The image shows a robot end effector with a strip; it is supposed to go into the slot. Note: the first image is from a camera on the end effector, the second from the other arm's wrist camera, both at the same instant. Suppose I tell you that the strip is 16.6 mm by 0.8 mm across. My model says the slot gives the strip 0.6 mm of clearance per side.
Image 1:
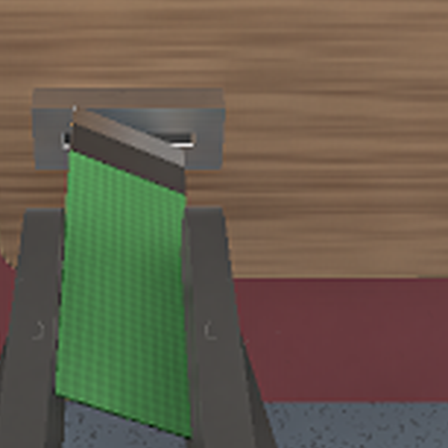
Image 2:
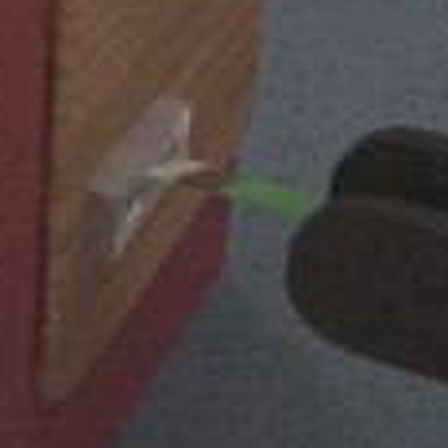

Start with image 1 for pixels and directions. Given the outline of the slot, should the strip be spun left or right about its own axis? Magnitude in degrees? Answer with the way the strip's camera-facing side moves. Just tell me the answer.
27 degrees left
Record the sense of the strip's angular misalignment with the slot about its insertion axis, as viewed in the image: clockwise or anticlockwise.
clockwise
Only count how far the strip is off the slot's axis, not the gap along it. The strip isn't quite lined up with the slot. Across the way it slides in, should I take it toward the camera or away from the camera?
away
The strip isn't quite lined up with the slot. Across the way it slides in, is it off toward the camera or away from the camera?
toward
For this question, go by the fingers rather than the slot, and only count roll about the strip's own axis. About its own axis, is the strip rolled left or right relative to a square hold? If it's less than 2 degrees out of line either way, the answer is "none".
right
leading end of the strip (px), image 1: (128, 129)
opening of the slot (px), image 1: (128, 139)
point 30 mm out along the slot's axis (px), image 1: (129, 291)
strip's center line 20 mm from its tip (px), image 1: (128, 225)
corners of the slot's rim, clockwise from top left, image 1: (64, 134), (192, 134), (191, 145), (64, 145)
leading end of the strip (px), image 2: (166, 165)
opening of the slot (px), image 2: (154, 180)
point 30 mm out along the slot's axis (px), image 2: (357, 239)
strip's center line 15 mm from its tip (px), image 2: (267, 195)
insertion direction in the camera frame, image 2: [-0.92, -0.28, 0.26]
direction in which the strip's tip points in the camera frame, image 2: [-0.92, -0.28, 0.26]
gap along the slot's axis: 1.7 mm
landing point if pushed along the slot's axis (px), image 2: (155, 162)
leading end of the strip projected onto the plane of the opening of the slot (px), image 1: (128, 122)
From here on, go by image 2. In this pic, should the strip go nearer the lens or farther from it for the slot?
Farther
